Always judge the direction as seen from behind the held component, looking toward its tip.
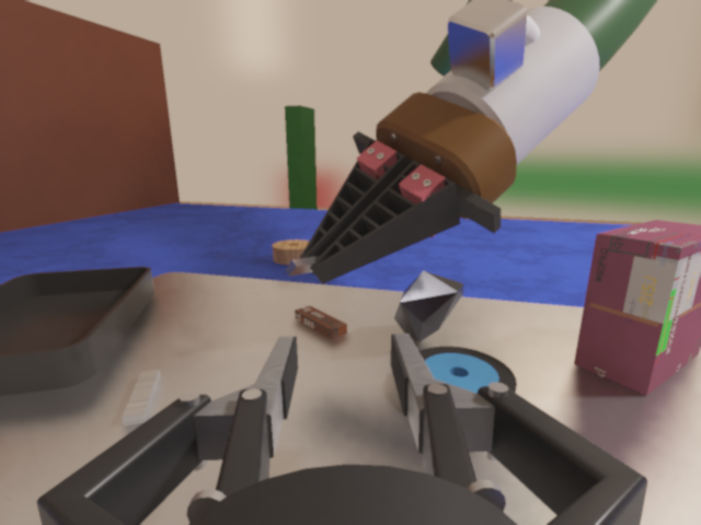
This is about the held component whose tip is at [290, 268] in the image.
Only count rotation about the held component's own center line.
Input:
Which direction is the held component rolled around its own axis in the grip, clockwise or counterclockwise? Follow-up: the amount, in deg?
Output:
Counterclockwise, 18 degrees
